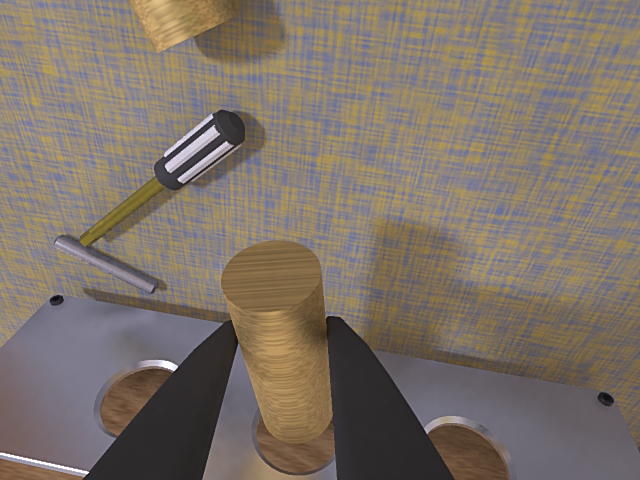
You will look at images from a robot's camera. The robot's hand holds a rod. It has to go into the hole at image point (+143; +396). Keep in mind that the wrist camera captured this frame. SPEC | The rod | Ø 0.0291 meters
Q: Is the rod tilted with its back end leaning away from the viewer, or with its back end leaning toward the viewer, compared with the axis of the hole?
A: toward

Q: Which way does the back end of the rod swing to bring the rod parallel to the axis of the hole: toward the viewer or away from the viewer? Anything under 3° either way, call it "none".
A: none

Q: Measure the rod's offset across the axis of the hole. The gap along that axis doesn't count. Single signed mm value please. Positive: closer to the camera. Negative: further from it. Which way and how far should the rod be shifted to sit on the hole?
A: -25.6

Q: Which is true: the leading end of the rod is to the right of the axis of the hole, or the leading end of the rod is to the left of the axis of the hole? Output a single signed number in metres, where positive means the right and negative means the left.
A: 0.0612

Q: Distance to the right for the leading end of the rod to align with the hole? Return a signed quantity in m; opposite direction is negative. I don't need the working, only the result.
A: -0.0612
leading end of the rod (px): (297, 407)
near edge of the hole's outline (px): (141, 433)
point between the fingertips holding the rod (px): (283, 324)
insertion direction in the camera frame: [-0.07, 0.81, 0.58]
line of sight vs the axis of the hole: 37°

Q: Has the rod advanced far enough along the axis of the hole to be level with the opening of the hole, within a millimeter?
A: no
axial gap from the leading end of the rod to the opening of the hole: 0.0085 m
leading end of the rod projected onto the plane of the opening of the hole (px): (297, 419)
